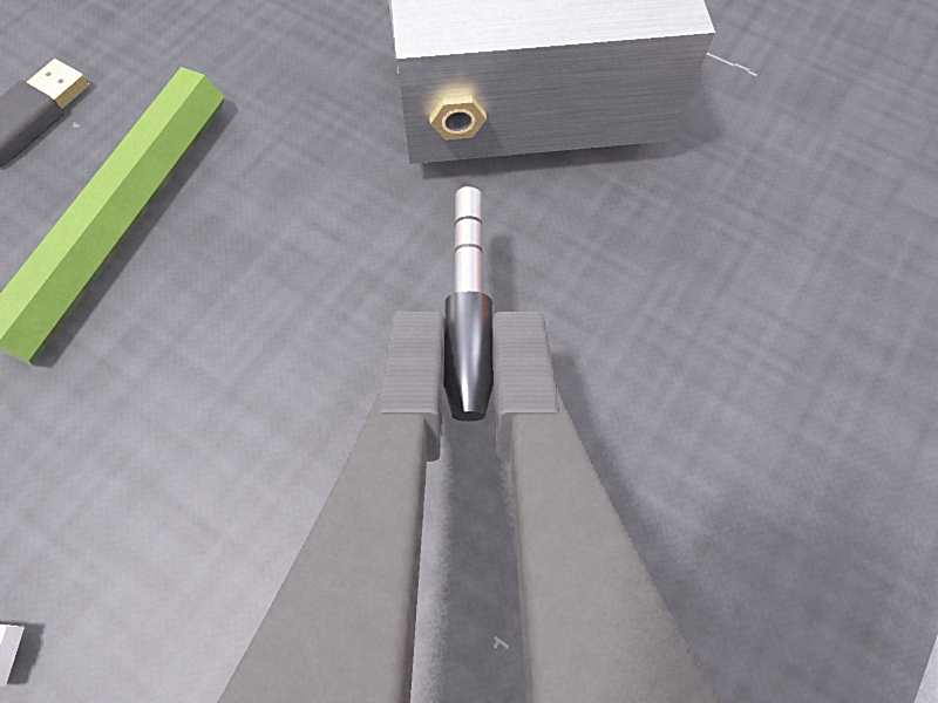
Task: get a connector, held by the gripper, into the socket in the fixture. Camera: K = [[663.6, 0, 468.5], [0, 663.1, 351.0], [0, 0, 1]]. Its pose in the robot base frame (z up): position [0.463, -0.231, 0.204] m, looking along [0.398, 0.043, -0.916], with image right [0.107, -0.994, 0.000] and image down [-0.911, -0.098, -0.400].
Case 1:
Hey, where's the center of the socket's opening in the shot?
(458, 121)

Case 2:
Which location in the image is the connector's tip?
(468, 192)

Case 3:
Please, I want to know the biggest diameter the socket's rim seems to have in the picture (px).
27 px

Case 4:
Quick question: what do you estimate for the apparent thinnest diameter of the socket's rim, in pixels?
19 px

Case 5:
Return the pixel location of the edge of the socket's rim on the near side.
(457, 111)

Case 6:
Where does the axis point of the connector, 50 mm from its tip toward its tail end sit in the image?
(468, 385)

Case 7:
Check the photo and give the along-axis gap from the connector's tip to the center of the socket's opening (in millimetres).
21.4 mm

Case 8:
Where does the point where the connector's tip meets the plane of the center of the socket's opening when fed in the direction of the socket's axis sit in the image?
(459, 123)

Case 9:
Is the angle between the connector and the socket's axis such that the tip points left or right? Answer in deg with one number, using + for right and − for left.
6

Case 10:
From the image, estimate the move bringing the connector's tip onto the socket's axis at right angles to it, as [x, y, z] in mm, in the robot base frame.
[0.0, 0.2, 0.7]

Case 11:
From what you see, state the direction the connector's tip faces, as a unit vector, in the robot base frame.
[0.99, 0.11, 0.00]

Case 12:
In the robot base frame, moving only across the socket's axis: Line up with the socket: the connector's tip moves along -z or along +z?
+z

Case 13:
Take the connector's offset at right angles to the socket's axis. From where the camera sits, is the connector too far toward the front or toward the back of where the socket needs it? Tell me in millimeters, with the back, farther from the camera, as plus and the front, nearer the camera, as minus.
+0.8 mm

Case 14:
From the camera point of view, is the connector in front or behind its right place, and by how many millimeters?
Behind, 0.8 mm
